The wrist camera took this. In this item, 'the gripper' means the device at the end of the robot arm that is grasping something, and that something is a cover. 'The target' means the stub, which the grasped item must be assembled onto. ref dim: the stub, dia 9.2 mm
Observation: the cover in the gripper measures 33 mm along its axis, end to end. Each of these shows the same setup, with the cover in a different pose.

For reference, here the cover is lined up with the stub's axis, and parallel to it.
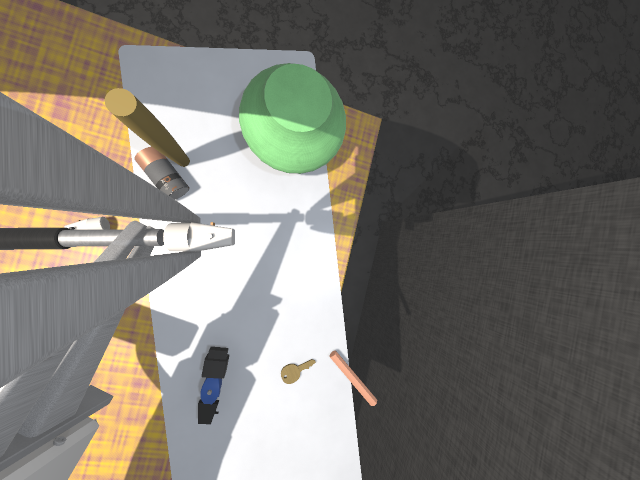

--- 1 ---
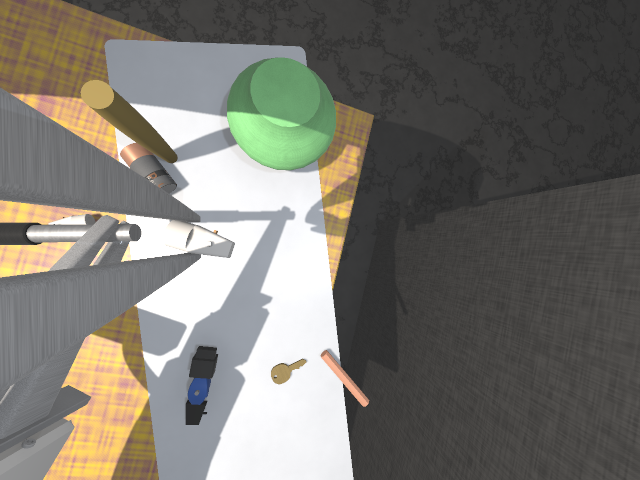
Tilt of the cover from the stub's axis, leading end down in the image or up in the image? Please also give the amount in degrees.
Up, 17°
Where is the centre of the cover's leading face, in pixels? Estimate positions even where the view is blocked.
(172,232)
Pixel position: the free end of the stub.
(135,232)
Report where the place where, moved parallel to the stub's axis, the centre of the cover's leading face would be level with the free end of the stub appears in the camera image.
(140,232)
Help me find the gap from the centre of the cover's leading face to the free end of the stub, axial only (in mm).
17 mm

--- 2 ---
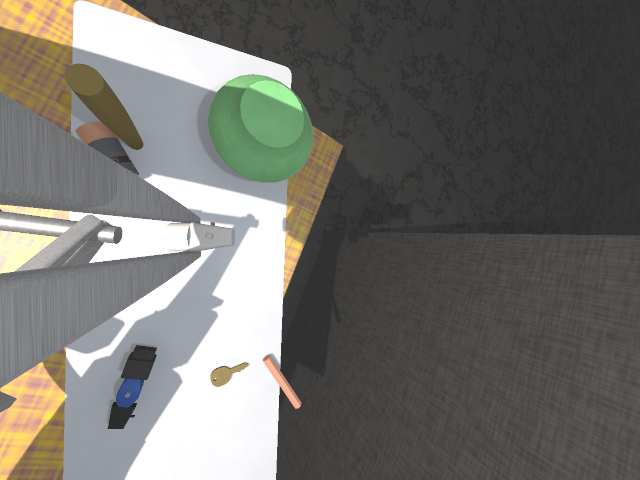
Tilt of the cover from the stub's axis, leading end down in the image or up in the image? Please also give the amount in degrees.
Down, 8°
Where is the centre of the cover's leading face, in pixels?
(171,237)
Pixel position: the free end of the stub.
(118,235)
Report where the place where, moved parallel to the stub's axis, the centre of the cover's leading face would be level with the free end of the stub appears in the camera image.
(116,230)
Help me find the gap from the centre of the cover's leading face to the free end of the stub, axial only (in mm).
26 mm

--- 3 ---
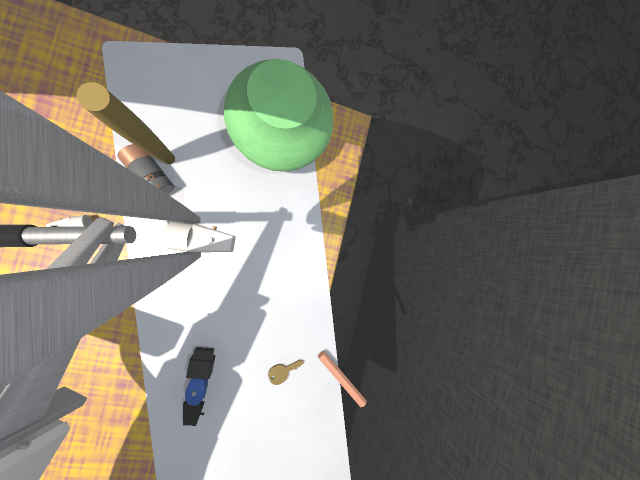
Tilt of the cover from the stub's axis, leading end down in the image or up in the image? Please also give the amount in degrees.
Up, 9°
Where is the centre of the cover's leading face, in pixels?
(171,234)
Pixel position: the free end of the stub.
(130,234)
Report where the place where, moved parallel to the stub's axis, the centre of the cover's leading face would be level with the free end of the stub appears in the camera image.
(134,235)
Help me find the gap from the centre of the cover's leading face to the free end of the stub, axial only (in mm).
20 mm

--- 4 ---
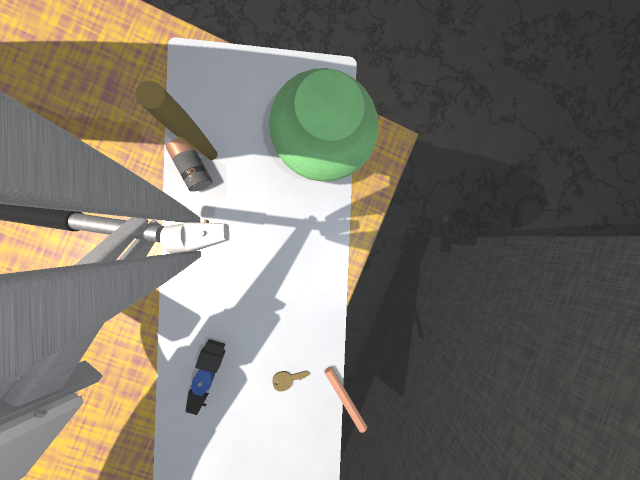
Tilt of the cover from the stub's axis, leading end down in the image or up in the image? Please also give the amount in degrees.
Down, 15°
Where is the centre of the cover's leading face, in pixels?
(170,239)
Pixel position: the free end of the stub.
(161,234)
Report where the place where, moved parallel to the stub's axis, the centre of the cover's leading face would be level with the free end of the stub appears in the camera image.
(164,238)
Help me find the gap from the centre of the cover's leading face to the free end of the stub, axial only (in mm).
4 mm

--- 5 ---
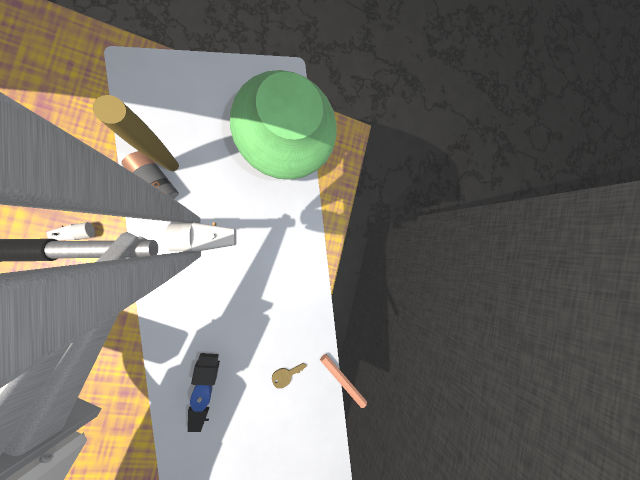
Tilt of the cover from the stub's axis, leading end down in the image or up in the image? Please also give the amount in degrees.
0°
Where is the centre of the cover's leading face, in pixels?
(171,237)
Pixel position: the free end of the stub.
(153,248)
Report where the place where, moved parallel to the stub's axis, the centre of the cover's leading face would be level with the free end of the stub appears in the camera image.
(153,237)
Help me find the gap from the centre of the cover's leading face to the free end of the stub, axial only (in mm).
10 mm

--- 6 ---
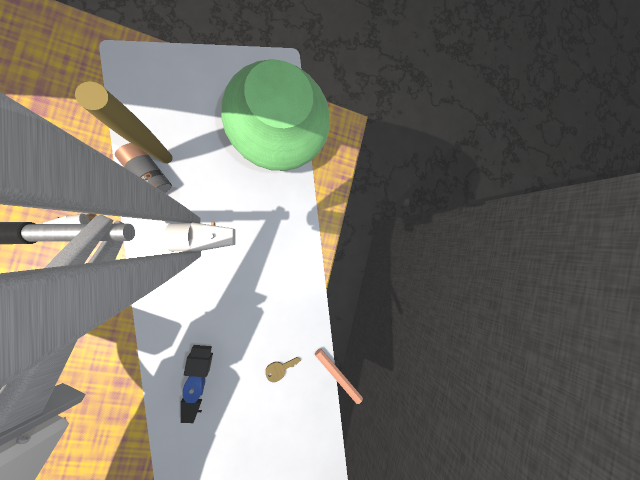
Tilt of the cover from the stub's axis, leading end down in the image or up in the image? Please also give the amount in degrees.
0°
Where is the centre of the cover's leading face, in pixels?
(171,237)
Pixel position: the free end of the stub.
(129,232)
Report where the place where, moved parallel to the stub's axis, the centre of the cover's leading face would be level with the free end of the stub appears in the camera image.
(130,237)
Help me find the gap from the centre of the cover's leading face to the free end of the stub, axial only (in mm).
22 mm
